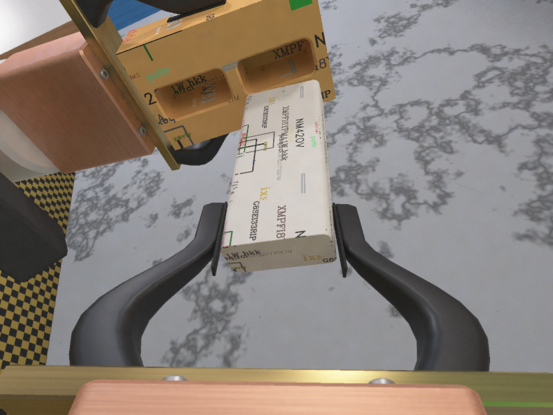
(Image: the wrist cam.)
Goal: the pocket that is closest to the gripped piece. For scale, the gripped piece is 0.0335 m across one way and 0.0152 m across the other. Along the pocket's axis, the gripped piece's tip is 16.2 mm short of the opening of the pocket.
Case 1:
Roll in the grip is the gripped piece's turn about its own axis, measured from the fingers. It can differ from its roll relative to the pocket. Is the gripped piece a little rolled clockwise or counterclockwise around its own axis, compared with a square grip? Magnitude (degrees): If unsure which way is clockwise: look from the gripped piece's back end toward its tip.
15° counterclockwise

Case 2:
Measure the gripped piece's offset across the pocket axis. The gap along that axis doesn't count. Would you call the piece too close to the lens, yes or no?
No

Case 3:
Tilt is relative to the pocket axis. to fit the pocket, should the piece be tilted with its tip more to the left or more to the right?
left

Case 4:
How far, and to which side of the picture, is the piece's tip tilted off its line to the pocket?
9° to the right

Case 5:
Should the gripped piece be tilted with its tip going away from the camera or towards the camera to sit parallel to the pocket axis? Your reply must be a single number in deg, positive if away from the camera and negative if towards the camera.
3

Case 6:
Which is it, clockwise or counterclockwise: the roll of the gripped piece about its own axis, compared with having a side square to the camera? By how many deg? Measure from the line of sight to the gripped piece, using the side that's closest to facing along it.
17° counterclockwise
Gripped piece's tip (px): [284, 102]
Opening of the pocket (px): [276, 68]
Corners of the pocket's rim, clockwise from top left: [235, 63], [309, 37], [316, 72], [247, 95]
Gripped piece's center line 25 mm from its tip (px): [283, 136]
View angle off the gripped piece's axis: 32°
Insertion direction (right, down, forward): [-0.11, -0.69, 0.71]
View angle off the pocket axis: 23°
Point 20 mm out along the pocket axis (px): [281, 87]
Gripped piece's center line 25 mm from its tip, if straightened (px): [292, 131]
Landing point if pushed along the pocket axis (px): [280, 86]
